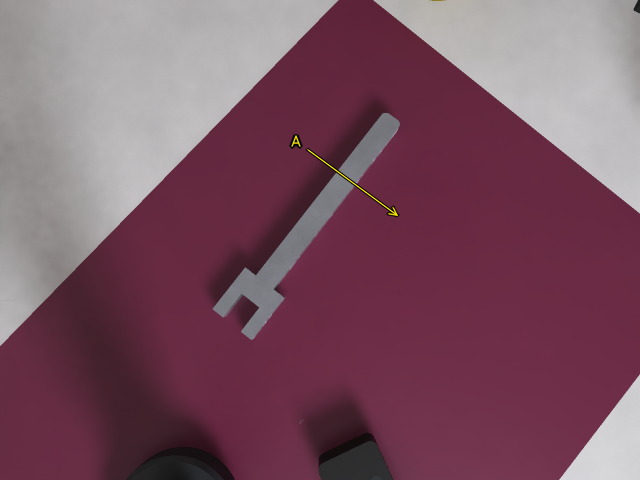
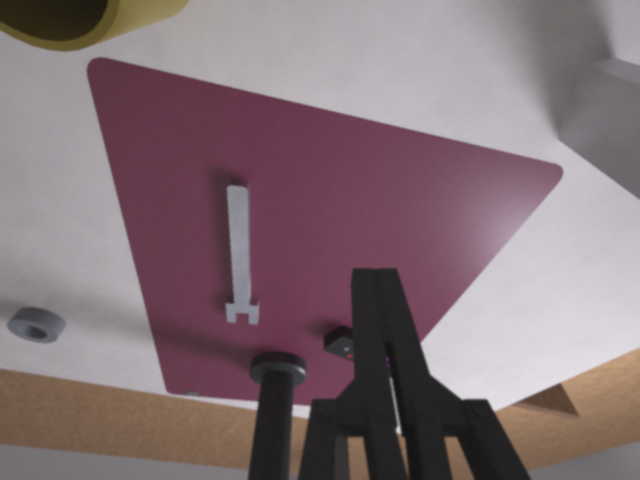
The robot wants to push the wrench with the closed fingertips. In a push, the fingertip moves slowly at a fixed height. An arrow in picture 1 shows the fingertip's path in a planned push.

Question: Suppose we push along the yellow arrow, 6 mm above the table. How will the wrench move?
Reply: It slides, and turns clockwise by about 35° (seen from above).

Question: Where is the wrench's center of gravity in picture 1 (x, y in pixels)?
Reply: [308, 227]
